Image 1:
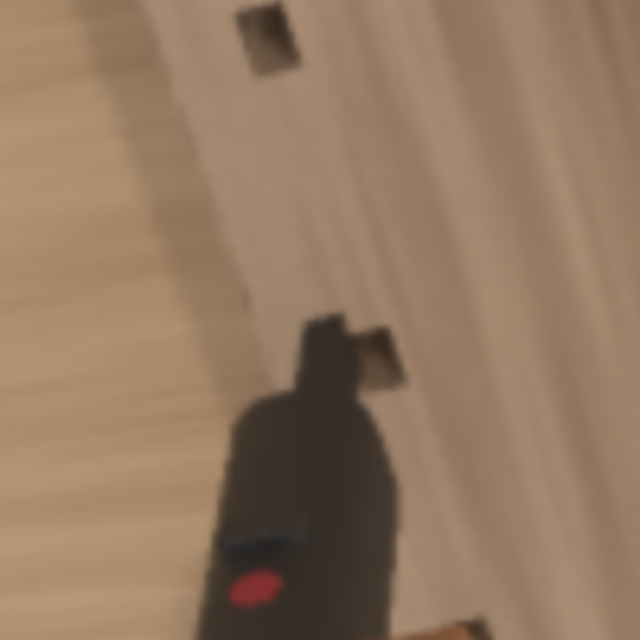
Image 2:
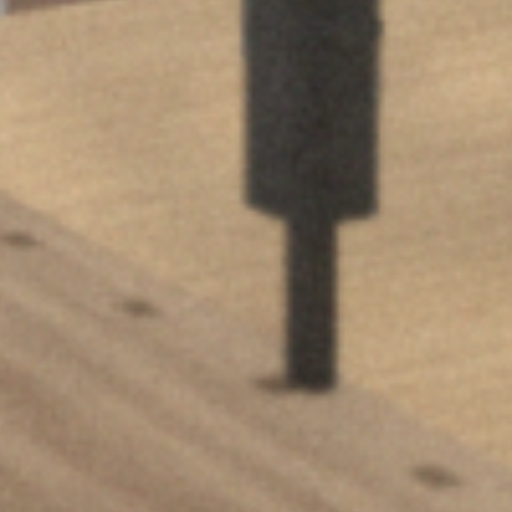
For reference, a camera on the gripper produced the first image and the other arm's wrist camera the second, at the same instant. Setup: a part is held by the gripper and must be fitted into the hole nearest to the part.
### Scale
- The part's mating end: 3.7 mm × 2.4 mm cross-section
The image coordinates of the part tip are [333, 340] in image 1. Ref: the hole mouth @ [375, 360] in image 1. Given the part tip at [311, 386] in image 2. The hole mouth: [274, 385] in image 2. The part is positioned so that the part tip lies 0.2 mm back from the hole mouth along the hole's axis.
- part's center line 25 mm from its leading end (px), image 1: [300, 583]
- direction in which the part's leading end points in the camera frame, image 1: [0.03, -0.66, 0.75]
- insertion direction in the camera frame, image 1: [0.07, -0.65, 0.76]
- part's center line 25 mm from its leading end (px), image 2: [310, 66]
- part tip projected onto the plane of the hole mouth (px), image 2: [310, 389]
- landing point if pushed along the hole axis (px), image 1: [333, 338]
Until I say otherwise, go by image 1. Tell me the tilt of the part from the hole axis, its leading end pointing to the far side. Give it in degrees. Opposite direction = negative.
-1
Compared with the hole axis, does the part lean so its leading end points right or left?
left
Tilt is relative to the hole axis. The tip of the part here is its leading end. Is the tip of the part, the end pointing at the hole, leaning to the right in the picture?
No
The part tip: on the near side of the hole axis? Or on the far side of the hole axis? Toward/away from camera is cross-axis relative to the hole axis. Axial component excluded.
near side
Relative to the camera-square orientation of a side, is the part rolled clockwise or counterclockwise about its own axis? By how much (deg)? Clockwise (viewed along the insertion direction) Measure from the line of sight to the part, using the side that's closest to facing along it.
Can't tell exactly from this view: somewhere between 3 deg counterclockwise and 31 deg counterclockwise. A closer look or another angle would help.
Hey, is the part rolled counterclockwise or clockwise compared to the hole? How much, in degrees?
Hard to tell from this view: somewhere between 20 deg clockwise and 8 deg counterclockwise. A closer look or another angle would help.
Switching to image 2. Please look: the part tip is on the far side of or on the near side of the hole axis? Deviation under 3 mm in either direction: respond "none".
none
